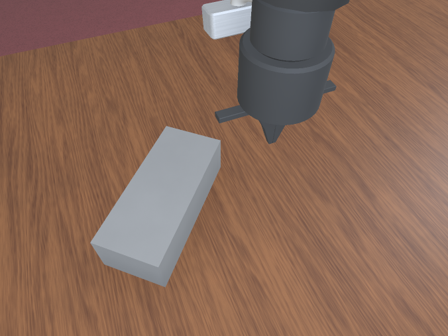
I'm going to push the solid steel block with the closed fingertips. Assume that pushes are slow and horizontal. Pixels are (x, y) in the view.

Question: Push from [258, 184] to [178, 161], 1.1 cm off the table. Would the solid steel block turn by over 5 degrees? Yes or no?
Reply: Yes
